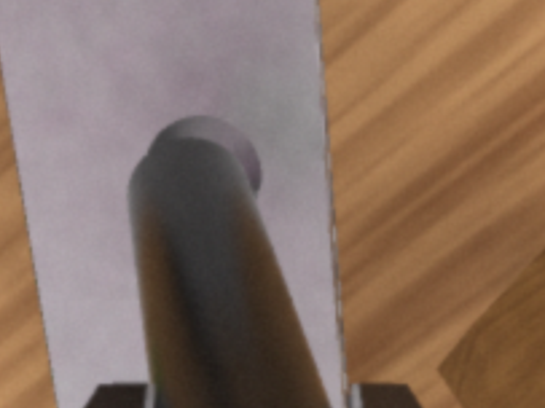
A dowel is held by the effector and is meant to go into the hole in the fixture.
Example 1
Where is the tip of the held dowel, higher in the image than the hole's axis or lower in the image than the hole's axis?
Higher
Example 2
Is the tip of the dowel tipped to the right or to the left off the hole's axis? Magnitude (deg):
Left, 11°
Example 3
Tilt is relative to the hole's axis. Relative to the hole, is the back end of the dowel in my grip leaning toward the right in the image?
Yes
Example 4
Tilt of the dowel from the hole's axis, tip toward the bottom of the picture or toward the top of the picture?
Up
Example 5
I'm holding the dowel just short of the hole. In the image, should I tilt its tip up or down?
Down
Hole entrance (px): [202, 175]
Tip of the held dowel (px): [188, 197]
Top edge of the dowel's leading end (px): [188, 137]
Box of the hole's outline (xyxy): [143, 115, 261, 233]
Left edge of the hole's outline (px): [143, 174]
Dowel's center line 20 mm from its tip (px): [207, 273]
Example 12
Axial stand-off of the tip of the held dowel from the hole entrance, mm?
Unclear when looking along the axis: about 7 to 24 mm. A look from the side would help.
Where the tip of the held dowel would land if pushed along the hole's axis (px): [205, 161]
